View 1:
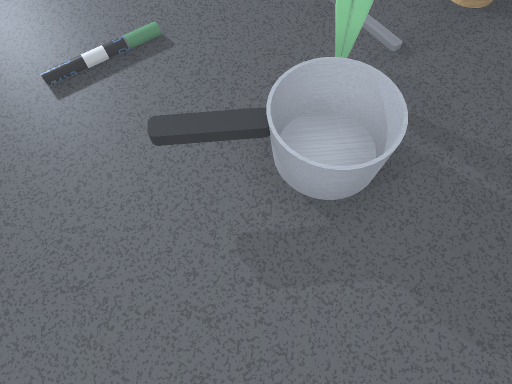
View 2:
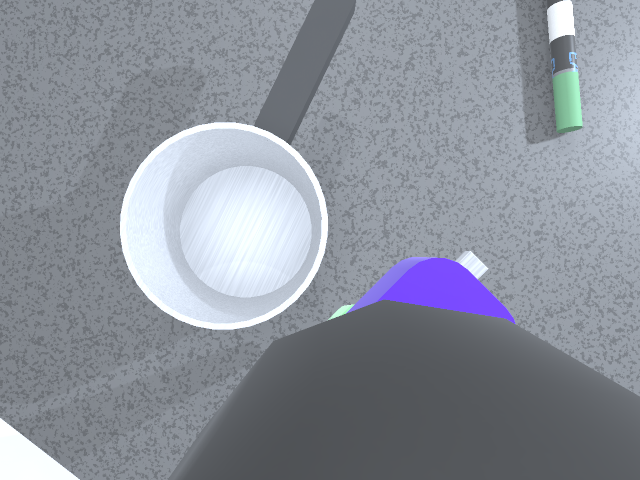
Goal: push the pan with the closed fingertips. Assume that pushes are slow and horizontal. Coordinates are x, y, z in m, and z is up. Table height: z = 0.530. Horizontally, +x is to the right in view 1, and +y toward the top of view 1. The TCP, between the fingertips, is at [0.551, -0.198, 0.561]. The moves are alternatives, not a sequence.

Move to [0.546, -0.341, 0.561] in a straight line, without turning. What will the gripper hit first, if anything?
The pan

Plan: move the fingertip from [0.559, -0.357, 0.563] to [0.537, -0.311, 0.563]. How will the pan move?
It slides along with almost no turn.

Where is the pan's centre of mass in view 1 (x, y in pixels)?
[322, 137]

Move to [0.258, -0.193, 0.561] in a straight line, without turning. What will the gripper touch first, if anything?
Nothing

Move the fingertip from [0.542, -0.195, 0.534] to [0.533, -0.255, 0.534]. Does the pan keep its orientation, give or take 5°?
Yes.

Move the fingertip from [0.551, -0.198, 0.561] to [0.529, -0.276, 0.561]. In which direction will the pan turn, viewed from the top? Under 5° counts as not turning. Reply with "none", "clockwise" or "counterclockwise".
none
